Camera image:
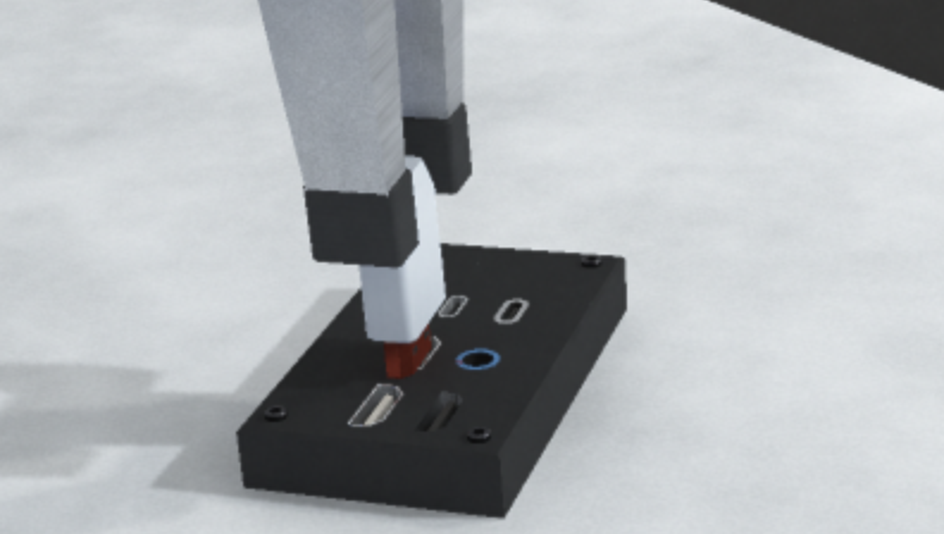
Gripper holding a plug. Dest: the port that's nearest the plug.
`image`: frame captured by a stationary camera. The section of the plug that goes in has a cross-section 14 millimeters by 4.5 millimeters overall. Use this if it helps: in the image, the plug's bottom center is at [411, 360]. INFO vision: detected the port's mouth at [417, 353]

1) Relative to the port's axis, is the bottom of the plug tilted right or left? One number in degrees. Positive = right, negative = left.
1.0
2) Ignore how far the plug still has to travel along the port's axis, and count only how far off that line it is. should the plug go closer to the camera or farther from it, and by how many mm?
farther from the camera, 3.6 mm
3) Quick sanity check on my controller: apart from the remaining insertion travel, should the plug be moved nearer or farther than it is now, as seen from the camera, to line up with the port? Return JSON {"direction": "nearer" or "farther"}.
{"direction": "farther"}
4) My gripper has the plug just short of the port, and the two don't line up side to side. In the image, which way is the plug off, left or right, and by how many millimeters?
Left, 1.2 mm
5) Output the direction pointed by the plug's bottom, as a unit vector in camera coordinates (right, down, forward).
[0.09, 0.90, 0.42]
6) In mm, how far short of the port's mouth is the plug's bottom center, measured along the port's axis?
0.4 mm
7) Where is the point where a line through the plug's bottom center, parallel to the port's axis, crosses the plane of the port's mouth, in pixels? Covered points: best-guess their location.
[411, 363]
